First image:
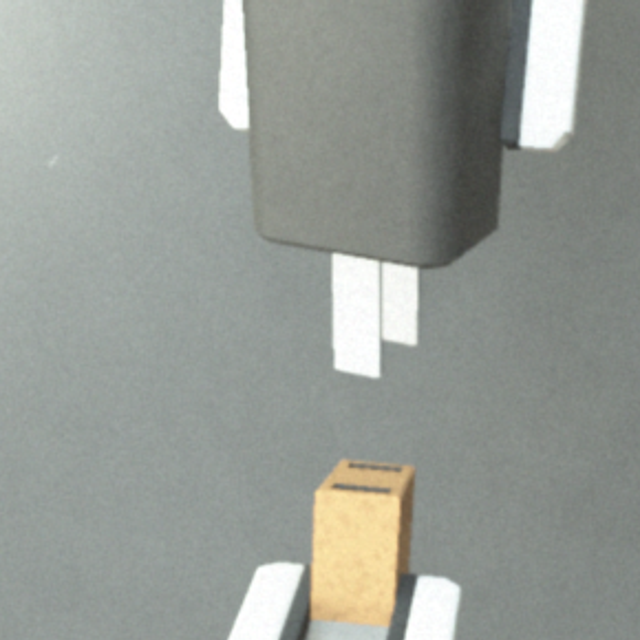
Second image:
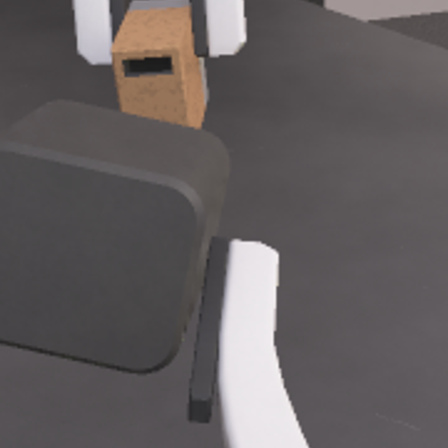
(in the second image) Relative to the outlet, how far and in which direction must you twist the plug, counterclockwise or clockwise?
Twist it 16° counterclockwise.
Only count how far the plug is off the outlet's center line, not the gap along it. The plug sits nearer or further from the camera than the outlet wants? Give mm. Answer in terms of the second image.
Further, 3.3 mm.
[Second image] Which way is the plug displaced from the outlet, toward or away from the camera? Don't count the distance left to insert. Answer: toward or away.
away
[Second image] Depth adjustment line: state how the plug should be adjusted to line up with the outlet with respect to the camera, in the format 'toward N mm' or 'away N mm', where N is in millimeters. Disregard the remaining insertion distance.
toward 3.3 mm
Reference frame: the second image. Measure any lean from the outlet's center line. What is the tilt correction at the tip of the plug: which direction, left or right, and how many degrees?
Left, 5°
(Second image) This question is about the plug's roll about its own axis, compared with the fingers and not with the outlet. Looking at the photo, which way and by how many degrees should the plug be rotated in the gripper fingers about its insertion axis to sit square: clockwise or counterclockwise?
counterclockwise, 7°
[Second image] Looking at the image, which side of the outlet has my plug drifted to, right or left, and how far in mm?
Right, 1.4 mm
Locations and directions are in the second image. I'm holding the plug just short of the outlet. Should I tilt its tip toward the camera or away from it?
Toward the camera.
